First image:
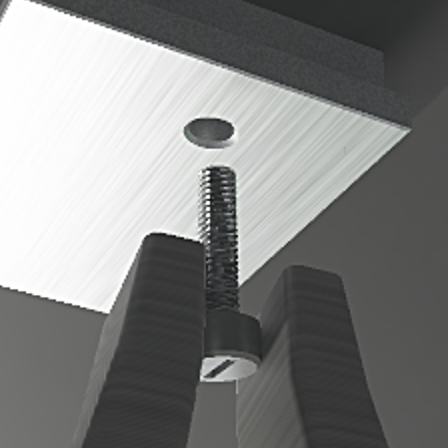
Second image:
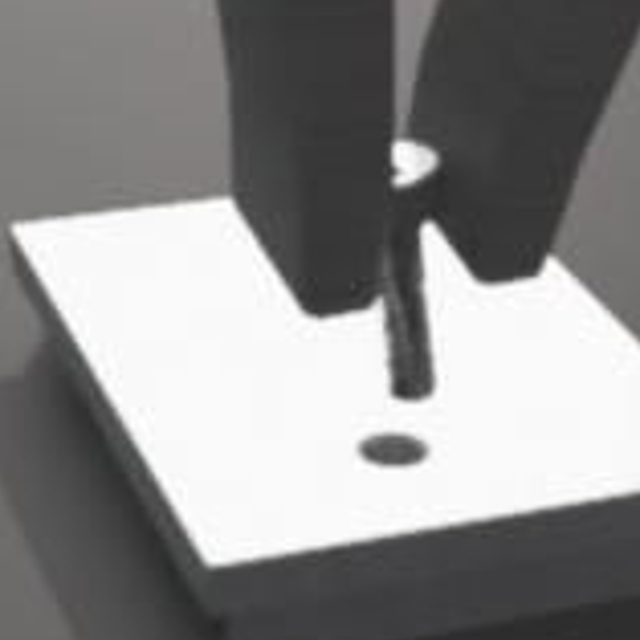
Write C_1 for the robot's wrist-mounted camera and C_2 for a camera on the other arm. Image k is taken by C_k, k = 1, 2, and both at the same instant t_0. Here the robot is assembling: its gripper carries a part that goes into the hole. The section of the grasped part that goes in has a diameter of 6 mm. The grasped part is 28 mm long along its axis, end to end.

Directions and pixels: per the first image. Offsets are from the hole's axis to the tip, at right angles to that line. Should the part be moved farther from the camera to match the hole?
Yes
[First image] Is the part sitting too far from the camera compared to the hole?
No
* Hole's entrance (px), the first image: (211, 133)
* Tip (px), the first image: (217, 173)
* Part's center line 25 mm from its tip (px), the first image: (218, 347)
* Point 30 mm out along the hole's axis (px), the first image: (191, 319)
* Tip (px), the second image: (413, 392)
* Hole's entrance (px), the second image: (393, 449)
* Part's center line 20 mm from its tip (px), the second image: (395, 229)
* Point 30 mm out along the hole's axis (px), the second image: (401, 209)
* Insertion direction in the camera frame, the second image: [-0.04, 0.88, 0.47]
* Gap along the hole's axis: 9.8 mm
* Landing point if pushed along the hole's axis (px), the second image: (410, 469)
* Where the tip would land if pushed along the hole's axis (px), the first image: (222, 118)
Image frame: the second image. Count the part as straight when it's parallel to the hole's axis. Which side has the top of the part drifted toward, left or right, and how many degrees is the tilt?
Left, 7.1°
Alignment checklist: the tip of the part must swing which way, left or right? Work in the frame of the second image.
left
